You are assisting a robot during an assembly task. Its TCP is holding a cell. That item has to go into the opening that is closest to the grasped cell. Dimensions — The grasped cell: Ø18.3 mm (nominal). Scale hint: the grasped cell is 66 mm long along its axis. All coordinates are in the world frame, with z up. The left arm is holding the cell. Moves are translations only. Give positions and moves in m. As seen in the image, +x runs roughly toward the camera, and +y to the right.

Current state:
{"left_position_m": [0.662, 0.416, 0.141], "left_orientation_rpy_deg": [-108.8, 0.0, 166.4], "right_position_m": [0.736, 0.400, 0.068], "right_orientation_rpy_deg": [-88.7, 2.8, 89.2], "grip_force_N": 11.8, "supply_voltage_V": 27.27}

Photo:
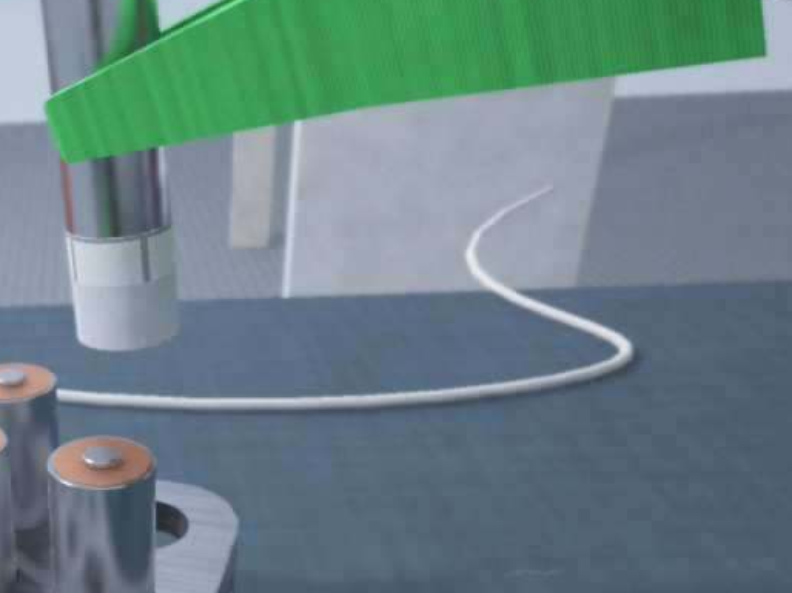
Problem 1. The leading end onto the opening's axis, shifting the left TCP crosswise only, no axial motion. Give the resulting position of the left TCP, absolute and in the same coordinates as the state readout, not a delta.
[0.659, 0.419, 0.141]
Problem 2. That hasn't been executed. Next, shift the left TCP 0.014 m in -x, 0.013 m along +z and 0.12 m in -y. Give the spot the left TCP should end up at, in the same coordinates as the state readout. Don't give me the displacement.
[0.648, 0.296, 0.154]
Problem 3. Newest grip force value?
11.8 N
